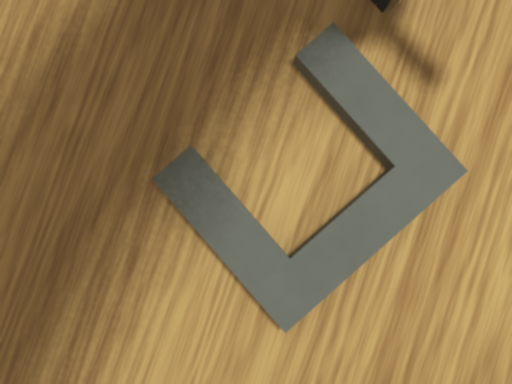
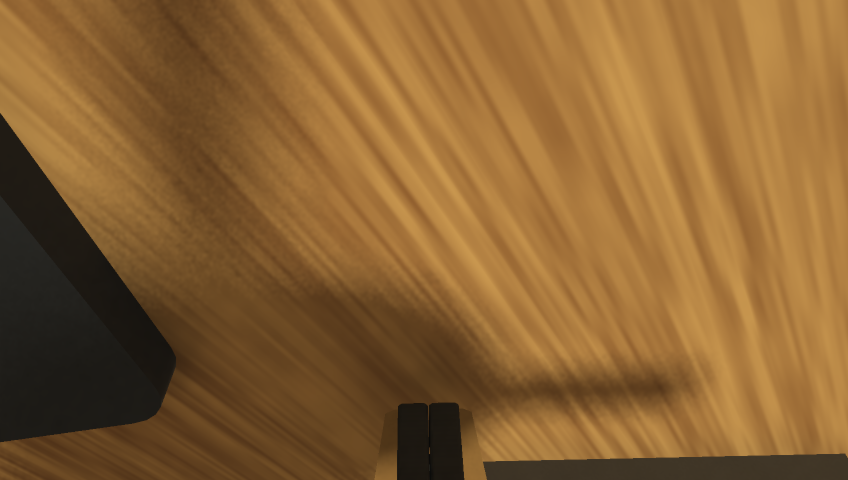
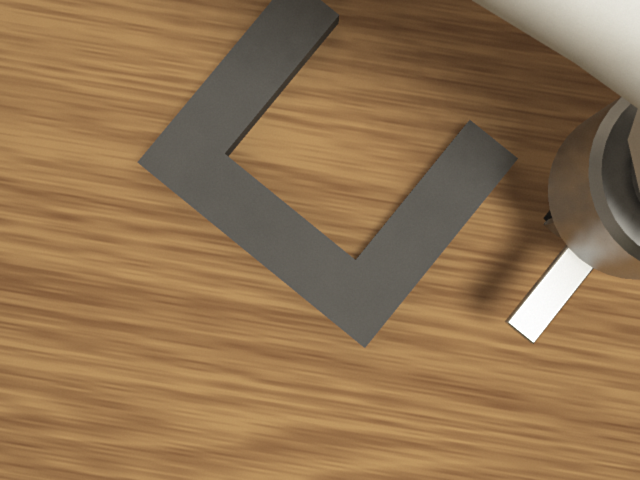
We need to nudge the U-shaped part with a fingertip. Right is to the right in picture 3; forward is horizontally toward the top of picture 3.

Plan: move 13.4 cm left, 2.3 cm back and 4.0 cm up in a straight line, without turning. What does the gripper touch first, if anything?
Nothing
